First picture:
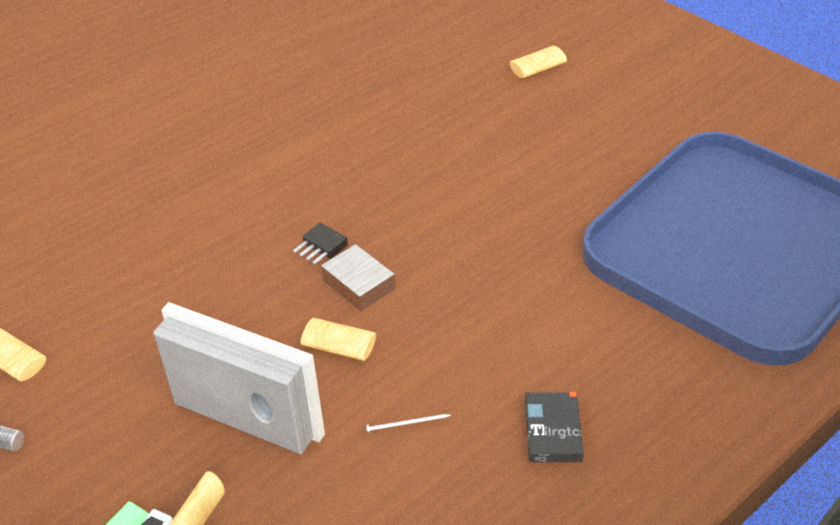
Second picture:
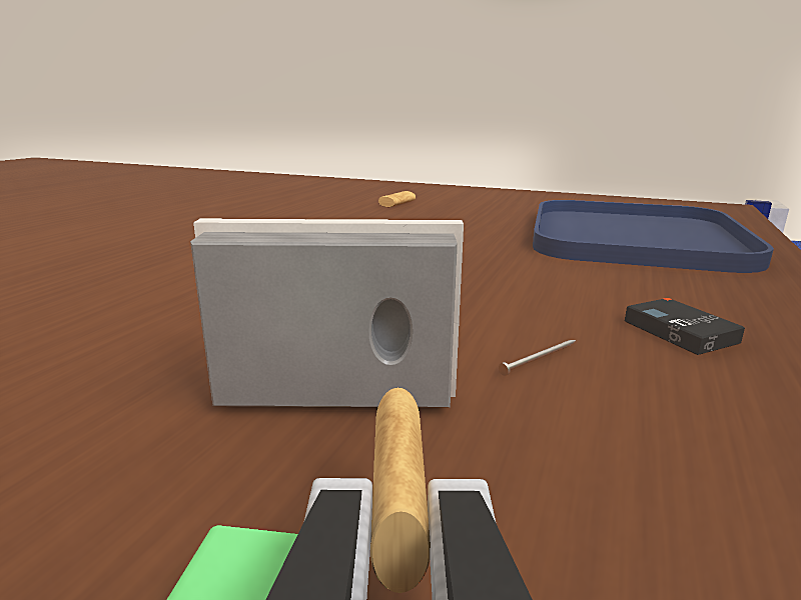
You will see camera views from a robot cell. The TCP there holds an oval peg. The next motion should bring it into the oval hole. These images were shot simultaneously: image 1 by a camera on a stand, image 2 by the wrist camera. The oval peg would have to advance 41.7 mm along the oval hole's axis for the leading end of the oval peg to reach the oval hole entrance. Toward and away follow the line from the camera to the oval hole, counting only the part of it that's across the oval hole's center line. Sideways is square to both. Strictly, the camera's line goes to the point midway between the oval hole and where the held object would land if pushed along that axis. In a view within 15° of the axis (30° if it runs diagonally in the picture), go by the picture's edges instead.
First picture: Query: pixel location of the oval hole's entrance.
(260, 408)
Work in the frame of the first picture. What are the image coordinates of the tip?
(214, 483)
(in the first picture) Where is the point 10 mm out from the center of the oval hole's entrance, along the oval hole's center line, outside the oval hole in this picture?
(249, 424)
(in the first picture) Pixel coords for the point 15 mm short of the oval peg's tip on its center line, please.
(195, 511)
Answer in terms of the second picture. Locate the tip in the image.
(397, 422)
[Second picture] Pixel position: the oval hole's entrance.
(390, 332)
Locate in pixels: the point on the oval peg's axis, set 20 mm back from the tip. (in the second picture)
(399, 487)
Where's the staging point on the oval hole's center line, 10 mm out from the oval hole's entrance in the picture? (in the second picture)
(389, 347)
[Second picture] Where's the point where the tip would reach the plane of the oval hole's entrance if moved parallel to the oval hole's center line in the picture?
(399, 341)
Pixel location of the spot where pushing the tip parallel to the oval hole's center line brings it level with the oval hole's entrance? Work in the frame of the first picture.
(266, 413)
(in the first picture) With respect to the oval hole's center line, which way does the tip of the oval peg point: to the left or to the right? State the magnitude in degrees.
2° left
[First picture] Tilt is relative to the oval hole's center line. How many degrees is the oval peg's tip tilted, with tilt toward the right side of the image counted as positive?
-2°
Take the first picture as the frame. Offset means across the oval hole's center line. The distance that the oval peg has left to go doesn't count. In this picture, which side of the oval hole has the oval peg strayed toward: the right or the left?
It has strayed toward the right.
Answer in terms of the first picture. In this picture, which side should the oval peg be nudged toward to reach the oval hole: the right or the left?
It should be nudged toward the left.
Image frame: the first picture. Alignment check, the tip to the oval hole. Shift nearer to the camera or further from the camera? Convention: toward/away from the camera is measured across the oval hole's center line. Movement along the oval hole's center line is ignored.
nearer
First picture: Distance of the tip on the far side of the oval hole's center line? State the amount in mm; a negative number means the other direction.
1.3
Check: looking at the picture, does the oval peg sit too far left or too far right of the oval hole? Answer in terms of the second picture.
Too far right
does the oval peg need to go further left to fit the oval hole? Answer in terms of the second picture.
yes
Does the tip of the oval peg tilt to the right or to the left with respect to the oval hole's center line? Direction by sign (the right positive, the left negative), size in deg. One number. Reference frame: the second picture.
-1
